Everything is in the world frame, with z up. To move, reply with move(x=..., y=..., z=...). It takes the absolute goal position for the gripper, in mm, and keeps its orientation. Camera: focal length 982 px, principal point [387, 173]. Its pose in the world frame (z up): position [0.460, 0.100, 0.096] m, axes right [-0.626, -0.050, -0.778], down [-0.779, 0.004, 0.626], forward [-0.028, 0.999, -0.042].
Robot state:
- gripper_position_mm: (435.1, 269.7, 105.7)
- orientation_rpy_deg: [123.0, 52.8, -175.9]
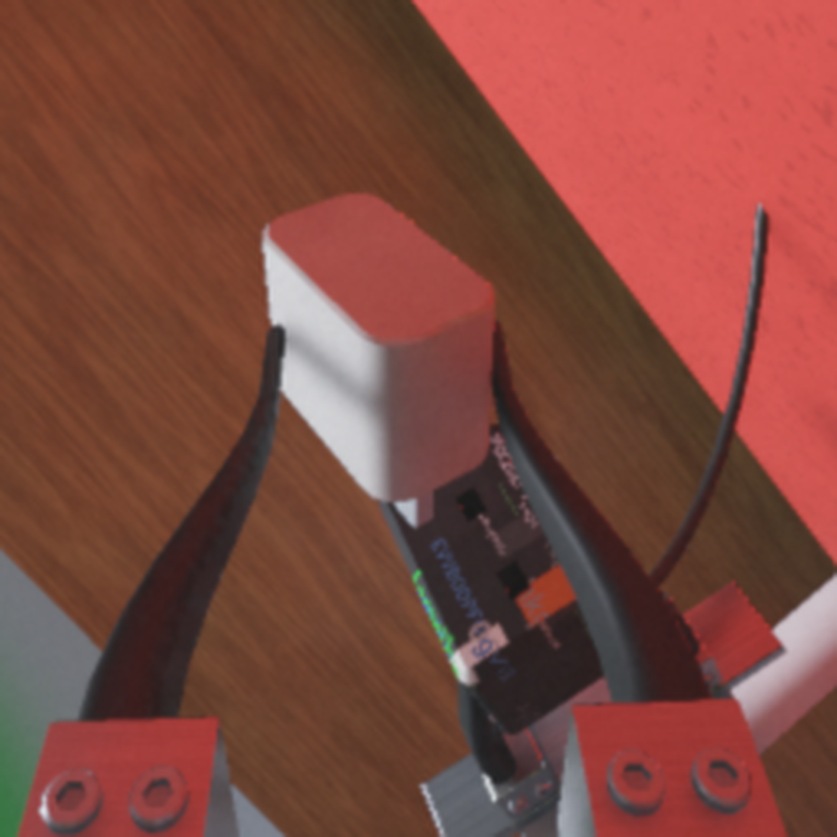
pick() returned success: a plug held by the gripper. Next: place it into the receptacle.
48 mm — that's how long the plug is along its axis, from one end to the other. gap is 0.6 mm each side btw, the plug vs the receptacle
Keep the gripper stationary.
move(x=435.1, y=269.7, z=105.7)
